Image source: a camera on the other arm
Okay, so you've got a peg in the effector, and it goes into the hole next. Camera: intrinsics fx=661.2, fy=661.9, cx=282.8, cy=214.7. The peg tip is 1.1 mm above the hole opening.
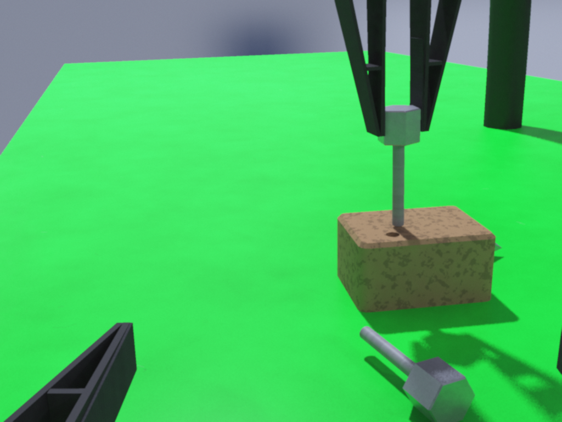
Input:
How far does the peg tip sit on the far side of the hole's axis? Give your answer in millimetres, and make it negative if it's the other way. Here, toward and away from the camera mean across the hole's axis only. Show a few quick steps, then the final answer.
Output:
Tip at [398, 225], hole at [392, 234]
Gap along the axis ≈ 1.1 mm
Pushed straight in, it lands at [397, 227]
Its miss has a component of 7.4 px away from the camera
Scale that way ≈ 0.71 px/mm
Offset = 7.4 / 0.71 = 10.4 mm
Final answer: 10.4

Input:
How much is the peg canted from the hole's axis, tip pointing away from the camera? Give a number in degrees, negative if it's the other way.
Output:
1

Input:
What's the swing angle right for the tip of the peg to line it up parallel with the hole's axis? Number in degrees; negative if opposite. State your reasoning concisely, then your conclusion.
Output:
Tip at [398, 225]
50 mm back along its center line: [398, 119]
If it were straight, that would be at [401, 119]
The difference has a component of 2.7 px left
At about 2.27 px/mm, that's 2.7 / 2.27 = 1.2 mm
Its top leans asin(1.2 / 50) = 1° that way, so its tip points right
Final answer: -1

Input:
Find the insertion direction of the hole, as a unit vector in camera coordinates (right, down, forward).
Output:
[0.02, 0.95, 0.31]

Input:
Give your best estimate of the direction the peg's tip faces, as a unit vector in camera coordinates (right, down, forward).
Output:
[0.05, 0.95, 0.32]

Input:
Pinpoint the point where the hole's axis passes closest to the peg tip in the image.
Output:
[392, 232]
